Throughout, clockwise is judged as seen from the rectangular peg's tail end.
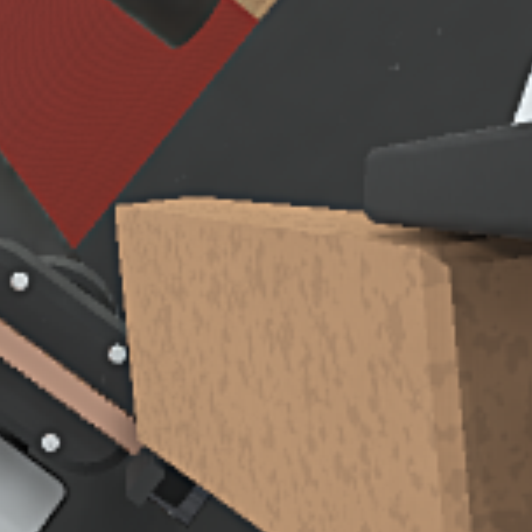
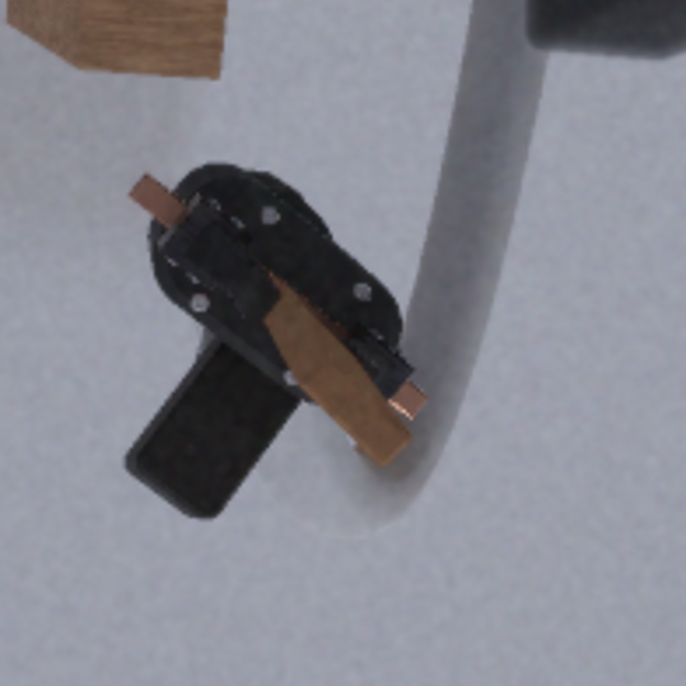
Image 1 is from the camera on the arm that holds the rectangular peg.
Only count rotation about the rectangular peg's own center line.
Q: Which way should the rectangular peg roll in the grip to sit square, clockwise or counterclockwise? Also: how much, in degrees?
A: clockwise, 7 degrees
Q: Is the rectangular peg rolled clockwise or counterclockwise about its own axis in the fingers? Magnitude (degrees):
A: counterclockwise, 7 degrees
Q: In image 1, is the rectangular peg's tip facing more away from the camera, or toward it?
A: away
